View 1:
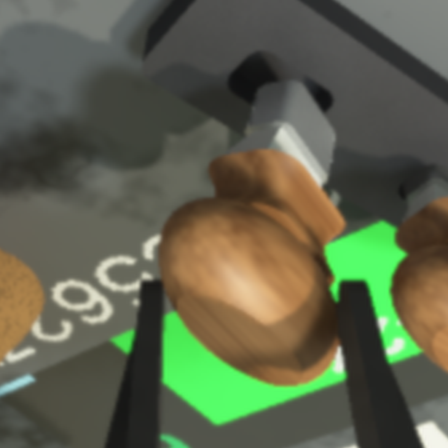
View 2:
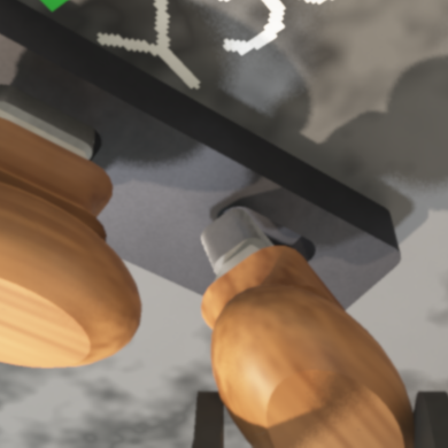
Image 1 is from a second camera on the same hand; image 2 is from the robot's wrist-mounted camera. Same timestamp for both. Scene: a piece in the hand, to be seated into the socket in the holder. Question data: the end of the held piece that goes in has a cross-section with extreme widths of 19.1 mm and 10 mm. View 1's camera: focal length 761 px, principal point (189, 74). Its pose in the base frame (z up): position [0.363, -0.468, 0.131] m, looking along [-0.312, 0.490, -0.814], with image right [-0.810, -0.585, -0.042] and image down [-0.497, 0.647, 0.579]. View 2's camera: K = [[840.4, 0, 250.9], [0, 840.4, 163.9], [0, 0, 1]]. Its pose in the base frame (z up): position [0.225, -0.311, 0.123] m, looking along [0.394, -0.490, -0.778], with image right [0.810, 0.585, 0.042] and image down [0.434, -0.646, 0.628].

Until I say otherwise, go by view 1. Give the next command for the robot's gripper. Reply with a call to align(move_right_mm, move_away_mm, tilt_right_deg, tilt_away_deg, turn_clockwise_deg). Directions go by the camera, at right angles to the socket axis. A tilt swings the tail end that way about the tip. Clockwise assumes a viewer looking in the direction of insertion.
align(-3.0, -2.9, 15, -9, -23)
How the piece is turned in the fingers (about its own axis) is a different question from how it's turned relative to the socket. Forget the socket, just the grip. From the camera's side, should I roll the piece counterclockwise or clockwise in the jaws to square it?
clockwise
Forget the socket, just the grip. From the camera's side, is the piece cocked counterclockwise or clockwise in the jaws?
counterclockwise
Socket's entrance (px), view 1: (280, 91)
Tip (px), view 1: (297, 112)
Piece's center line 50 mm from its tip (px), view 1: (241, 342)
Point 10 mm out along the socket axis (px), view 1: (283, 122)
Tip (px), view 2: (243, 249)
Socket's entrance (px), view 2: (260, 244)
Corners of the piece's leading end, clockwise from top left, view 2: (197, 233), (238, 203), (287, 264), (248, 292)
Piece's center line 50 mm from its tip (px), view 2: (338, 437)
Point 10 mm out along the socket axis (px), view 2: (263, 281)
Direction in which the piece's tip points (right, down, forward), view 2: [-0.27, -0.44, 0.86]
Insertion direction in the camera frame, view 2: [-0.04, -0.63, 0.78]
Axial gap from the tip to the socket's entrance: 3.6 mm
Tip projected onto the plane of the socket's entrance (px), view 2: (243, 236)
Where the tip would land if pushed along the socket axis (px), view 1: (296, 101)
